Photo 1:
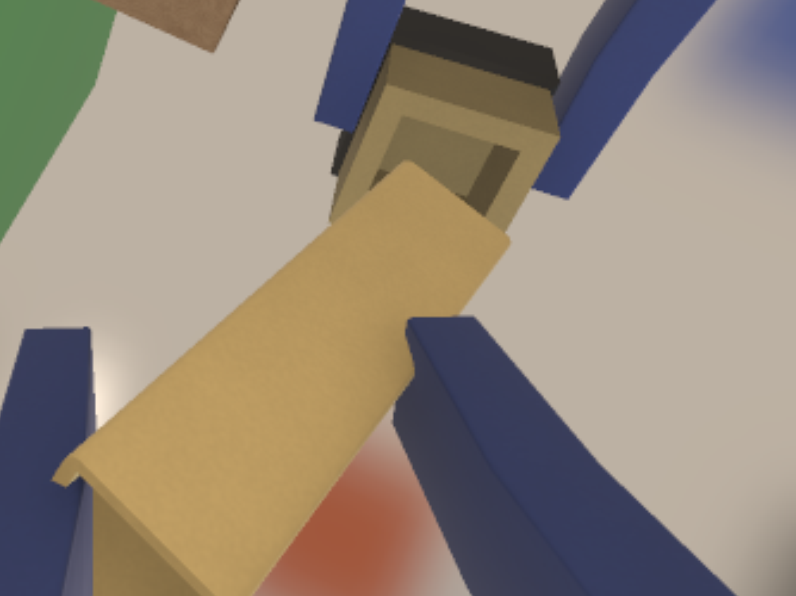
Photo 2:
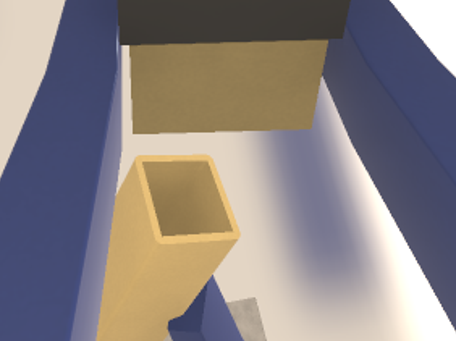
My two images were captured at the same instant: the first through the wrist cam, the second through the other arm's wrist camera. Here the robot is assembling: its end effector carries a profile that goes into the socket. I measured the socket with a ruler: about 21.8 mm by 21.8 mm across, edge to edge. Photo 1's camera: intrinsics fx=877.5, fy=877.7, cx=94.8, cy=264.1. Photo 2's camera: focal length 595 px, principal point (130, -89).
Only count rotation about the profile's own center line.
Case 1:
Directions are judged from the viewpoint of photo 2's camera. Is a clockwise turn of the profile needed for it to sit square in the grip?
yes

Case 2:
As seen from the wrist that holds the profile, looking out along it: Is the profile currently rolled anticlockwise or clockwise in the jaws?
clockwise
